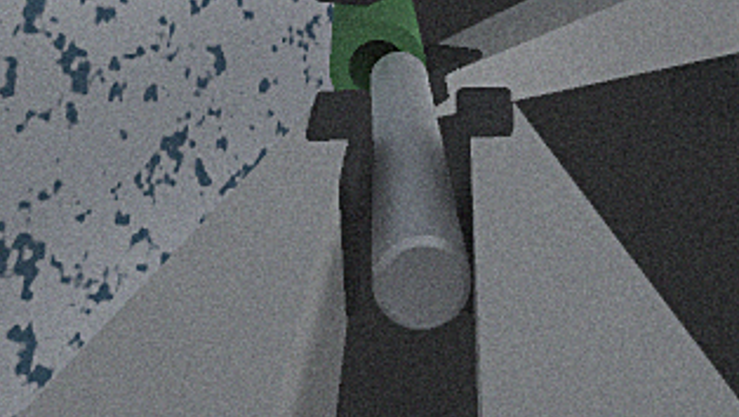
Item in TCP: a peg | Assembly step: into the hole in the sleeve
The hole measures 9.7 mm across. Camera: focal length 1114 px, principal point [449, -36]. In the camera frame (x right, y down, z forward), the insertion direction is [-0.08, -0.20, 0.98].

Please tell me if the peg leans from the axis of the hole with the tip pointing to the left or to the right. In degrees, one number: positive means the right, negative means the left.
0
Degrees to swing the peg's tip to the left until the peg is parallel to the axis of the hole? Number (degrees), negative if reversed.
0
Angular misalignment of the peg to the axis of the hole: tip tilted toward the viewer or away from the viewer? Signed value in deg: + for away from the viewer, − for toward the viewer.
3
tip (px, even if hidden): [398, 78]
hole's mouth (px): [377, 67]
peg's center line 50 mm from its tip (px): [410, 184]
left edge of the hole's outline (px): [348, 70]
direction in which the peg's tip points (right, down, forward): [-0.07, -0.15, 0.99]
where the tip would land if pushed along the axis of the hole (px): [397, 67]
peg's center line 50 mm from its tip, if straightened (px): [415, 204]
